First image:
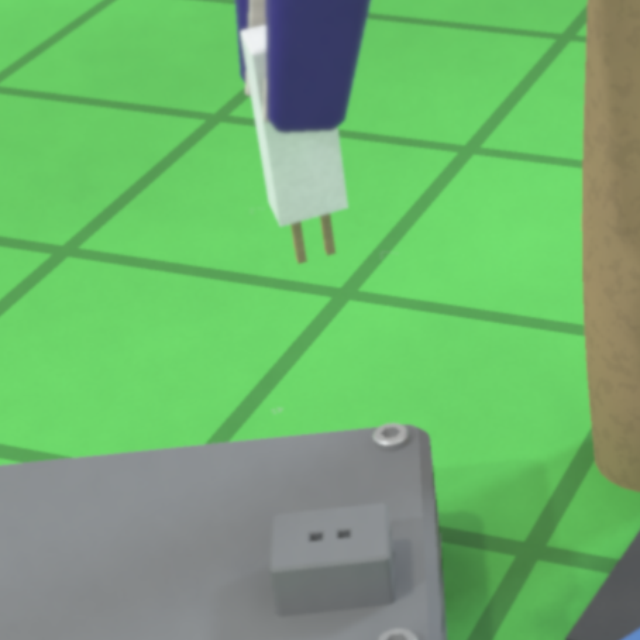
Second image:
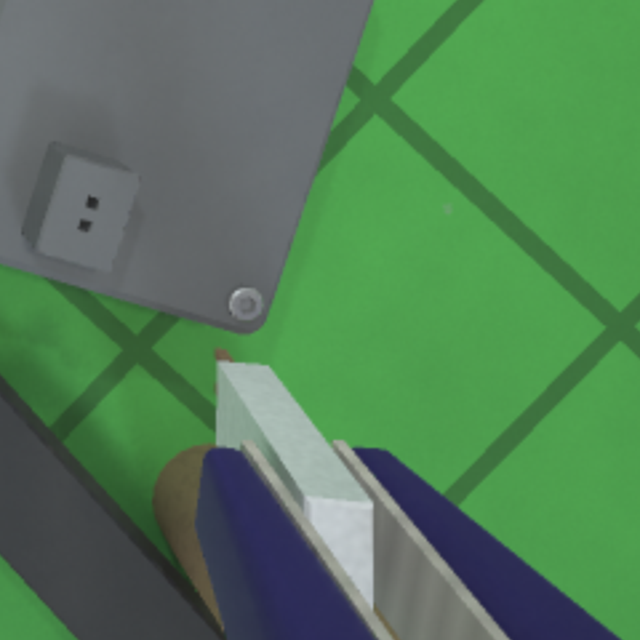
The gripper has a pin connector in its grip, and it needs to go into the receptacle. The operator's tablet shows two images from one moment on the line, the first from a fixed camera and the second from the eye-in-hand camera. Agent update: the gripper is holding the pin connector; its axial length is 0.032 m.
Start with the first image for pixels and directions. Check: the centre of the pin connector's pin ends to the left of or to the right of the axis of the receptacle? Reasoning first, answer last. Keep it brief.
Tip at (316, 256), receptacle at (329, 534)
Gap along the axis ≈ 41.3 mm
Pushed straight in, it lands at (353, 533)
Its miss has a component of 23.2 px to the right
Scale that way ≈ 7.94 px/mm
Offset = 23.2 / 7.94 = 2.9 mm
So: right
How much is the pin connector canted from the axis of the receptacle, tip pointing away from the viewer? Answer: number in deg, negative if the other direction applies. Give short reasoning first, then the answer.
Tip at (316, 256)
10 mm back along its center line: (306, 191)
If it were straight, that would be at (306, 181)
The difference has a component of 8.8 px toward the viewer
At about 4.07 px/mm, that's 8.8 / 4.07 = 2.2 mm
Its tail end leans asin(2.2 / 10) = 13° that way, so its tip points away from the viewer
So: +13
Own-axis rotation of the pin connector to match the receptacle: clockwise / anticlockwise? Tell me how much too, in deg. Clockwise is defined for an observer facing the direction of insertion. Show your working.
Across its tip, its midline runs from (297, 261) to (334, 250)
Matched to the receptacle, that would run from (296, 257) to (335, 254)
So it's rolled about 17° anticlockwise
So: 17° clockwise
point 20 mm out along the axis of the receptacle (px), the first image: (311, 406)
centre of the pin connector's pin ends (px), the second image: (220, 370)
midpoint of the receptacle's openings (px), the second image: (89, 214)
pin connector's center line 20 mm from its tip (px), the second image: (283, 469)
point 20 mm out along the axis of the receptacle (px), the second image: (146, 266)
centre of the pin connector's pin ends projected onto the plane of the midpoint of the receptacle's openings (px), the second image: (81, 233)
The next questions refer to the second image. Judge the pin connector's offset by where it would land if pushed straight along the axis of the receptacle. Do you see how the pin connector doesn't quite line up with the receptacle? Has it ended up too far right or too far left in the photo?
It's ended up too far left.
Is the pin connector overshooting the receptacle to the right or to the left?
left
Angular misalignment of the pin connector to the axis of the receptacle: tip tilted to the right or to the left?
right
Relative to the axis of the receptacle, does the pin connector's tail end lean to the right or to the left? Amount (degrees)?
12° left
